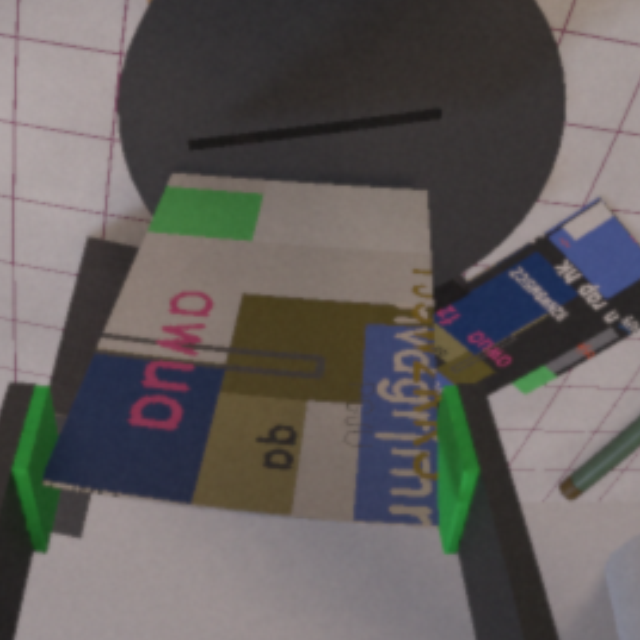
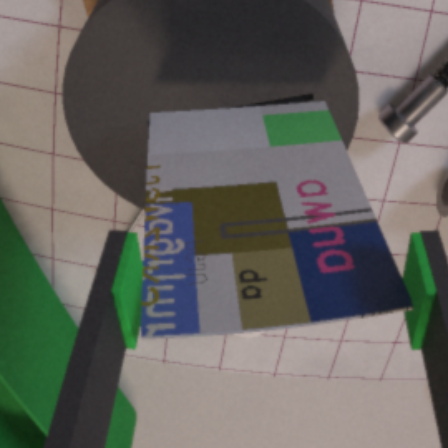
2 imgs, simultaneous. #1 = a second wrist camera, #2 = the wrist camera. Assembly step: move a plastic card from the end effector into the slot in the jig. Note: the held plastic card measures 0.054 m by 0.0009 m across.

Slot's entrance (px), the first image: (314, 130)
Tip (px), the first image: (298, 184)
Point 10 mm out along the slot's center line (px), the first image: (314, 152)
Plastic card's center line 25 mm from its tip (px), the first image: (285, 252)
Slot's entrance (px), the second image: (229, 111)
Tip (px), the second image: (238, 108)
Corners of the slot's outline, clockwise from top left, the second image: (146, 120), (312, 93), (314, 100), (148, 127)
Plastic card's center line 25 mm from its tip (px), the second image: (247, 154)
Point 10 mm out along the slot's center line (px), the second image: (229, 127)
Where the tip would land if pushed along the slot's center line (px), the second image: (238, 91)
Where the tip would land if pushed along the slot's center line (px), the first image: (298, 159)
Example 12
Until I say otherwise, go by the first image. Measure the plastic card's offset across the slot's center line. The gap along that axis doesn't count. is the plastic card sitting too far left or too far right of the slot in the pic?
too far left
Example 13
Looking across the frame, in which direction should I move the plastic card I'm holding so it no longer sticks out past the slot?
To the right.
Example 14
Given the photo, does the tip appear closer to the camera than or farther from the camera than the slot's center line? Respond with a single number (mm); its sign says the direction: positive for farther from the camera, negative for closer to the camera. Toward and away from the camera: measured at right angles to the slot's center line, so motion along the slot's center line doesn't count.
7
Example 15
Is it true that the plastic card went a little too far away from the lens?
Yes
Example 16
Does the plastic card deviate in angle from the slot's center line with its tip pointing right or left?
Right
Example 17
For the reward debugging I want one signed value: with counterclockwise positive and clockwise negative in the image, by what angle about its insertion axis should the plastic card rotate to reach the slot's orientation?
10°
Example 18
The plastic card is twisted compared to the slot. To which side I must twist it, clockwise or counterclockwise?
Counterclockwise
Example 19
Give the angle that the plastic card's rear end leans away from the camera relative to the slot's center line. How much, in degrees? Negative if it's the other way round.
1
